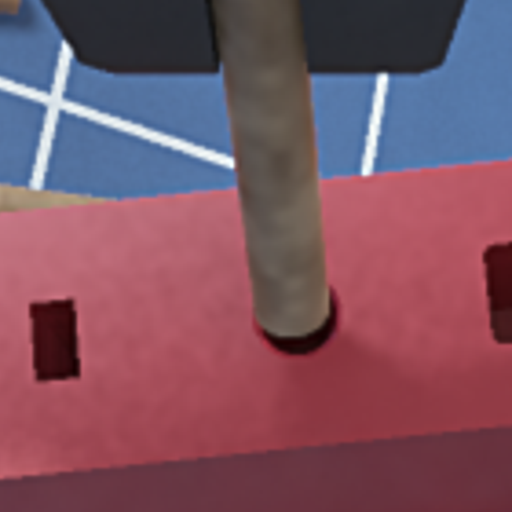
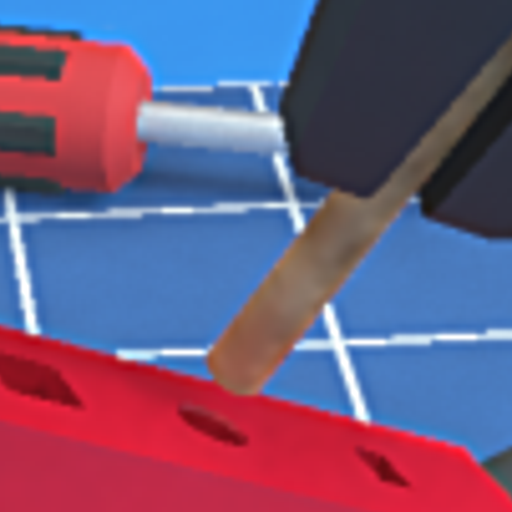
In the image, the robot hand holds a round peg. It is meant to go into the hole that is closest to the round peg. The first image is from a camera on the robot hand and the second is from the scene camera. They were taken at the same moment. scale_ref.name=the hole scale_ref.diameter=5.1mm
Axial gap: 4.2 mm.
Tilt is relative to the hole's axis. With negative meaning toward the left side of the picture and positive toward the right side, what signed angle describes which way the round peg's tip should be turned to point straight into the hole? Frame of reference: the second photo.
+9°

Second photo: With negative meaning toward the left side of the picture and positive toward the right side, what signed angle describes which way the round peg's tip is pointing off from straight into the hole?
-9°

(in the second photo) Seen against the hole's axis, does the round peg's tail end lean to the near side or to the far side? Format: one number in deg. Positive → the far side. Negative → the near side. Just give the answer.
-20
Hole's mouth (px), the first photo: (297, 315)
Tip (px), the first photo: (291, 306)
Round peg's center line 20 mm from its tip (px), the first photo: (266, 73)
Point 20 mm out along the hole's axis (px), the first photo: (263, 212)
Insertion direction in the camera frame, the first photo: [0.02, 0.15, 0.99]
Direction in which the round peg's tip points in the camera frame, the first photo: [0.00, 0.51, 0.86]
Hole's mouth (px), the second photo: (212, 424)
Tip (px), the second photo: (233, 371)
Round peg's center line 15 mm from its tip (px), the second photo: (340, 235)
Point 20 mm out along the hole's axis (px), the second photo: (331, 185)
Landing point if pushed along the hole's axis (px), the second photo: (209, 420)
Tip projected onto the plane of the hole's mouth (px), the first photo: (297, 324)

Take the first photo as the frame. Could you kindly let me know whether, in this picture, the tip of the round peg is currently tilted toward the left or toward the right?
The tip is tilted toward the left.

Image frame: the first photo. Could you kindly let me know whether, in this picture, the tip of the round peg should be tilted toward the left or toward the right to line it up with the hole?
The tip should be tilted toward the right.

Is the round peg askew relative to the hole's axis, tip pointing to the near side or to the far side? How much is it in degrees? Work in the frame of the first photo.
Near side, 20 deg

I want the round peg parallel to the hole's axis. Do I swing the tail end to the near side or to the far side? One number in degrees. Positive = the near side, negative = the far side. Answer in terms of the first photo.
20
